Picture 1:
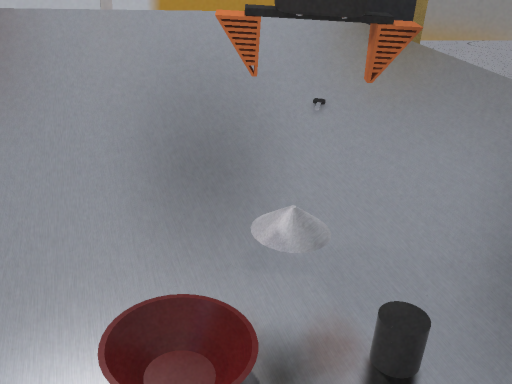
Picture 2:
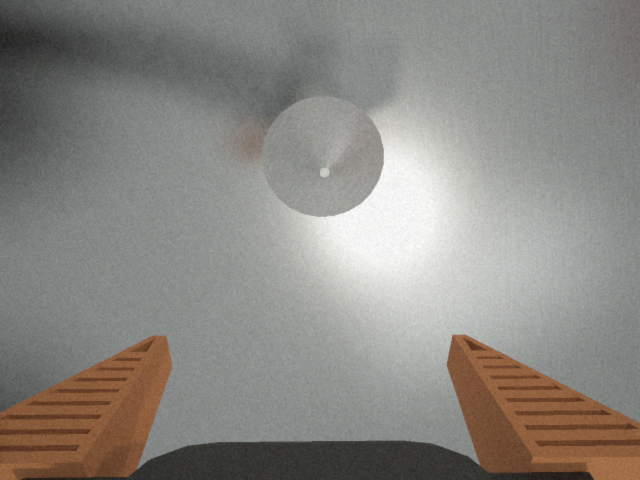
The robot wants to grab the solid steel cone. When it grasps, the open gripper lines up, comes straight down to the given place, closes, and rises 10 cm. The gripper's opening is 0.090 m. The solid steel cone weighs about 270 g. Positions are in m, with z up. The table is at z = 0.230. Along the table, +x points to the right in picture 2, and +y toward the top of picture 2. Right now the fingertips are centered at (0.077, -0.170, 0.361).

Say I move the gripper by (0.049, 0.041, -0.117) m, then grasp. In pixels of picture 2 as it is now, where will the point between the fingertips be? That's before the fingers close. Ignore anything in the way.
(401, 143)

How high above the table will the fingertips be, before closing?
0.014 m

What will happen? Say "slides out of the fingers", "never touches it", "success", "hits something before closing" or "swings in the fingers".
hits something before closing

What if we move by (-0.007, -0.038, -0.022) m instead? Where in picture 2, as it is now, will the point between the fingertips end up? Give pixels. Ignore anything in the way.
(294, 386)

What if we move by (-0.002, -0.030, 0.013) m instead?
(306, 449)
